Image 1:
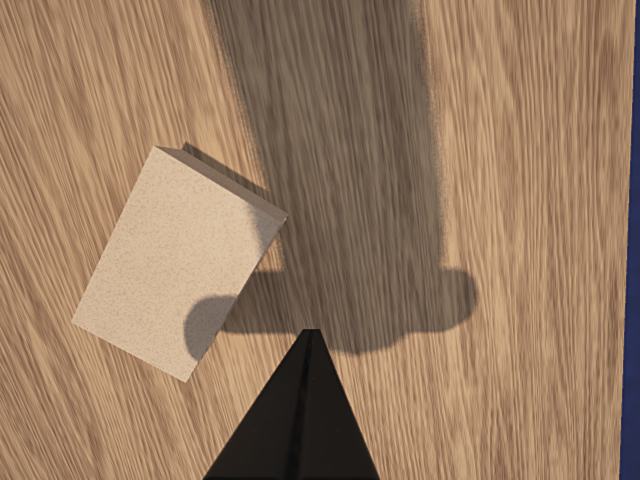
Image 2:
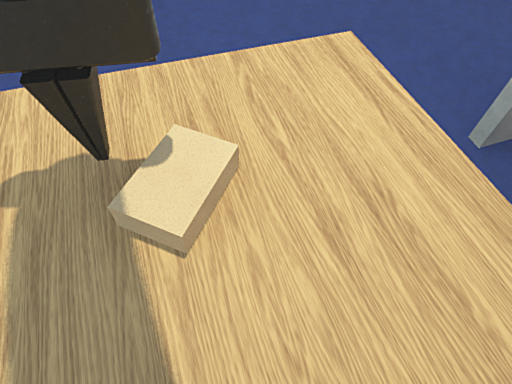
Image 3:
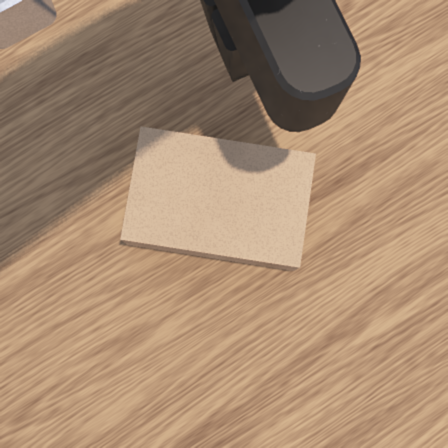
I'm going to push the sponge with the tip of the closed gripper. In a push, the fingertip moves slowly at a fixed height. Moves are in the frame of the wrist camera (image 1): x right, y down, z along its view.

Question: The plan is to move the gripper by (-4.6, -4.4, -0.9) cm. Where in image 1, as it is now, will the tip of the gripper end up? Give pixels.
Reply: (223, 260)

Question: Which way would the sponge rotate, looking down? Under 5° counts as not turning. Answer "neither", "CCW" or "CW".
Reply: CCW
